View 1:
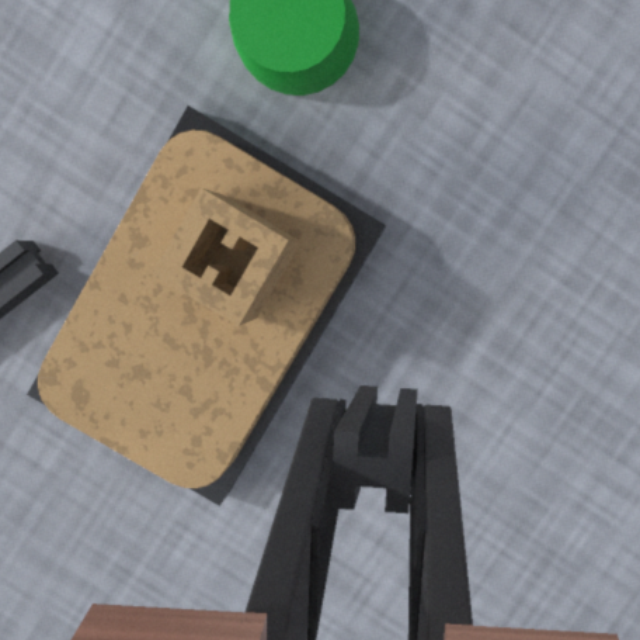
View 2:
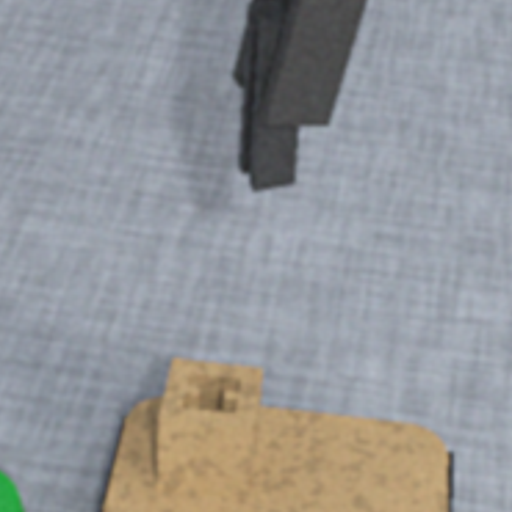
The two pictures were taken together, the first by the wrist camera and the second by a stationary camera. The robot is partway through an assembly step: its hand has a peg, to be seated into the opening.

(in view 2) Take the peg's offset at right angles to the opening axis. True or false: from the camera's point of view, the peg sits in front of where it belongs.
False
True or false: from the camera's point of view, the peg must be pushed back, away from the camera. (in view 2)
False
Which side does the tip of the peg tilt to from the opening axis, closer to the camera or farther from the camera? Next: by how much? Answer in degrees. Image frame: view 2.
1 degree farther
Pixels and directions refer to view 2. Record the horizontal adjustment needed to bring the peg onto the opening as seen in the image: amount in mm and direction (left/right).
9 mm left
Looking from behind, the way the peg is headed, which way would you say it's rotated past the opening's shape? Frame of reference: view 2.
Counterclockwise.
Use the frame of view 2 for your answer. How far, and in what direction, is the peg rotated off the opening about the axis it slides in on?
27 degrees counterclockwise
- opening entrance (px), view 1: (220, 257)
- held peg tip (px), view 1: (387, 415)
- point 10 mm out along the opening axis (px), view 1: (209, 257)
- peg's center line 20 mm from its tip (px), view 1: (381, 437)
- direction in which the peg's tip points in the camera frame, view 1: [0.02, -0.10, 0.99]
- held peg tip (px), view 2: (266, 176)
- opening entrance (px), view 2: (212, 393)
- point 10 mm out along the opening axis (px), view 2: (214, 359)
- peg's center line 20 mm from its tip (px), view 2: (271, 104)
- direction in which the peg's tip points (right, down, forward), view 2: [-0.07, 0.77, 0.63]
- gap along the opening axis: 29 mm
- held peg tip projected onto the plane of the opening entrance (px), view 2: (259, 273)
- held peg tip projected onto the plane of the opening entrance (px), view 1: (391, 391)
